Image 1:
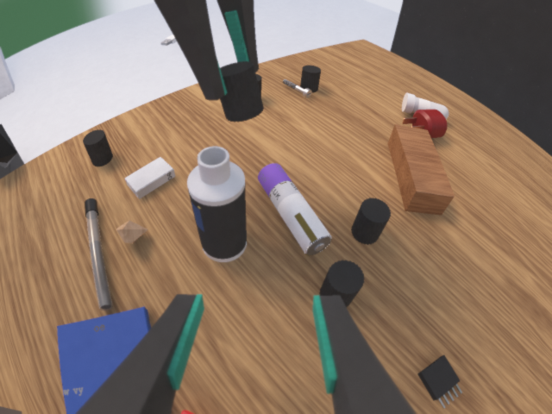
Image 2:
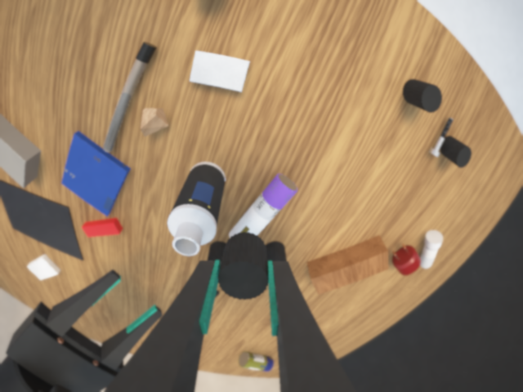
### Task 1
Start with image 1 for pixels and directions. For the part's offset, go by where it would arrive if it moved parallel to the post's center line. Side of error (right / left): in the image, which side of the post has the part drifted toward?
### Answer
Right
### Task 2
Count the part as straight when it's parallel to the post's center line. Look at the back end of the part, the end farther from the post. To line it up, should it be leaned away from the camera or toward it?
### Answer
Toward it
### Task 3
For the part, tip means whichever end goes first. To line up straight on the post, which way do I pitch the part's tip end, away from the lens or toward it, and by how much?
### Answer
Away from the lens, 9°
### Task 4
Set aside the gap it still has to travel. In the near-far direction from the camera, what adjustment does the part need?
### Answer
Move it nearer the camera.
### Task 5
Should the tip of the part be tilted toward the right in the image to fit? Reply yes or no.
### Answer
no
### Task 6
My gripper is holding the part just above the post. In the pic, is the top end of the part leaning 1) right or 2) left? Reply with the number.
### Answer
2
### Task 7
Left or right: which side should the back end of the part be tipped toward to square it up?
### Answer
Right
